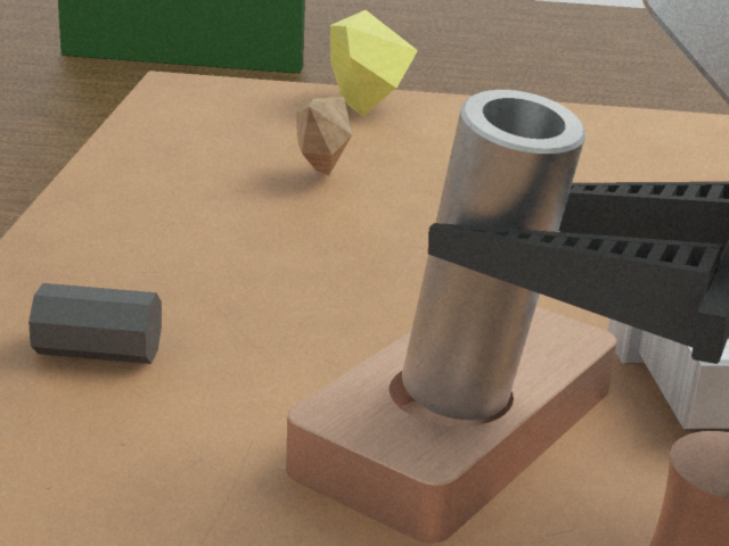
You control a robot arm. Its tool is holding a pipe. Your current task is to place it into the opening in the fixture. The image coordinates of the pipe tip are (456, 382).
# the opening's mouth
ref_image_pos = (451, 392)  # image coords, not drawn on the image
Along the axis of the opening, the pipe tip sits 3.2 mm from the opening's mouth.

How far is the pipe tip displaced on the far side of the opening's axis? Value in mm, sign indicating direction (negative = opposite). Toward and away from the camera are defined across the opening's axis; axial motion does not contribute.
0.4
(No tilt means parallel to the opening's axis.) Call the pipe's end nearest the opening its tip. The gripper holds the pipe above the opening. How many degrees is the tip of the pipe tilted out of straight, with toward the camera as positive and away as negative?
-8.5°
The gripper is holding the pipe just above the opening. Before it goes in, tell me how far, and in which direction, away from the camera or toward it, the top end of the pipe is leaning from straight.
8.5 degrees, toward the camera
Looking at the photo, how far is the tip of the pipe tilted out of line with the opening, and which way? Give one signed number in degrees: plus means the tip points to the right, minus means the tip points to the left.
-6.9°
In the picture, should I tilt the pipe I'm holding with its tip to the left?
No
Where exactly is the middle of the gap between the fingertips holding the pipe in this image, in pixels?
(454, 217)
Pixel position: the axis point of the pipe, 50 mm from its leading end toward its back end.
(492, 242)
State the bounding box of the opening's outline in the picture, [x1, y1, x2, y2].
[389, 361, 513, 426]
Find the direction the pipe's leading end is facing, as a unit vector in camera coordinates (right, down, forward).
[-0.15, 0.81, 0.57]
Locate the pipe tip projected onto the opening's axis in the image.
(452, 383)
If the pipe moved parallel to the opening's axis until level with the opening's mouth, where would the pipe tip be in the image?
(455, 392)
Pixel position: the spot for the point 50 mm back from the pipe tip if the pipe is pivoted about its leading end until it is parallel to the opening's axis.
(471, 226)
